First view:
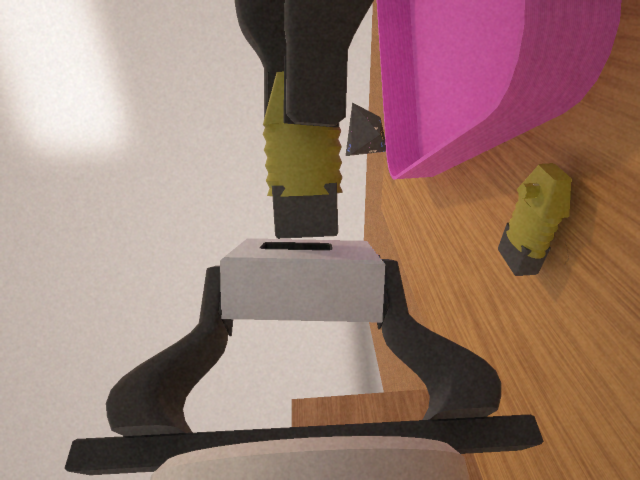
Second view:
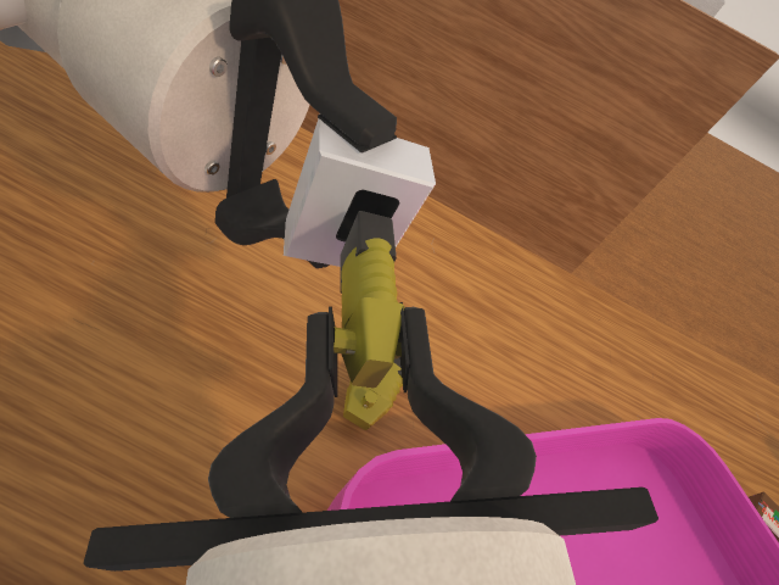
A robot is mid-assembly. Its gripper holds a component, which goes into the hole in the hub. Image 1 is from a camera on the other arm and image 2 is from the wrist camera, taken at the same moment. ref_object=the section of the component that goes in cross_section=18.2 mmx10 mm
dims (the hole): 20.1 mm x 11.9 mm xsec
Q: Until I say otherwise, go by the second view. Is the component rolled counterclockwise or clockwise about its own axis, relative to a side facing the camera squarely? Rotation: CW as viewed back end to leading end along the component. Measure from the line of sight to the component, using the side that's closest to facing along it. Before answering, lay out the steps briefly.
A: Across its leading end, its midline runs from (349, 232) to (381, 240)
Square to the camera, that would run from (348, 237) to (382, 235)
So it's rolled about 21° clockwise
=> Clockwise
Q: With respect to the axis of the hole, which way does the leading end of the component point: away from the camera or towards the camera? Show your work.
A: If it were straight, the component would be seen about 48° from end-on
It's seen about 43° from end-on
Its back end leans 48 - 43 = 5° towards the camera, so its leading end points away from the camera
=> Away
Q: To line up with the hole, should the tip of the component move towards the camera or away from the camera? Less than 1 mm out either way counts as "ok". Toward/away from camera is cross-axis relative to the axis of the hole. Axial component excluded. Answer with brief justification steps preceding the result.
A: The second view: leading end at (365, 236), hole at (366, 220)
The first view: leading end at (307, 234), hole at (296, 245)
Let g be the gap along the axis, d the offset away from the second view's camera, and s the offset to the right in the second view
s ≈ -0.6 mm
In the second view it looks 4.5 mm out along the axis: 0.71 g + 0.7 d = 4.5
In the first view it looks 3.0 mm across the axis (right is positive): 0.94 d - 0.34 s = 3.0
Solving: g = 3.4 mm, d = 3.0 mm
=> Towards
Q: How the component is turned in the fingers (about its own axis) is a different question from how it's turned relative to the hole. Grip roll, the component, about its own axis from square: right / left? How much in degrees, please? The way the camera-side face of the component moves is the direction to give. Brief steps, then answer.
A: Across its leading end, its midline runs from (349, 232) to (381, 240)
Square in the fingers, that would run from (348, 237) to (382, 235)
So it's rolled about 21° right
=> Right, 21°
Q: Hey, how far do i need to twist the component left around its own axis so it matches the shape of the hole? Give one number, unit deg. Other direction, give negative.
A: -1
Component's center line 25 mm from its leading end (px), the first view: (302, 148)
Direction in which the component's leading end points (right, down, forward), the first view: [0.04, 0.98, 0.21]
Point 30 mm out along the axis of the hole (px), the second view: (372, 308)
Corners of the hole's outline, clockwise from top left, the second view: (358, 189), (399, 200), (373, 247), (335, 238)
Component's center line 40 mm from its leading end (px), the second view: (370, 356)
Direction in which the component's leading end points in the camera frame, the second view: [-0.06, -0.78, 0.62]
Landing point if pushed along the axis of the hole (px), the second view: (364, 227)
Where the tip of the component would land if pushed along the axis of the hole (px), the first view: (306, 245)
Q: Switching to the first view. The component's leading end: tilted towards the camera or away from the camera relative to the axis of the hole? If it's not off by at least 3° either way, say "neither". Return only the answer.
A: neither
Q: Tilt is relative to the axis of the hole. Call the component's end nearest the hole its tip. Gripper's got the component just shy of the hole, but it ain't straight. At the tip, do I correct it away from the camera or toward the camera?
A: Toward
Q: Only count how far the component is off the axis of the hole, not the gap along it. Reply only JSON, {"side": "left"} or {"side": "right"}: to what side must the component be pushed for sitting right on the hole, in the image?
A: {"side": "left"}
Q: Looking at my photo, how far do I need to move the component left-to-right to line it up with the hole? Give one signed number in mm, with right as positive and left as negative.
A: -3.0 mm
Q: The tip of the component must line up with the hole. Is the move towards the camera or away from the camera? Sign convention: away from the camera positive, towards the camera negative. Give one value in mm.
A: -0.5
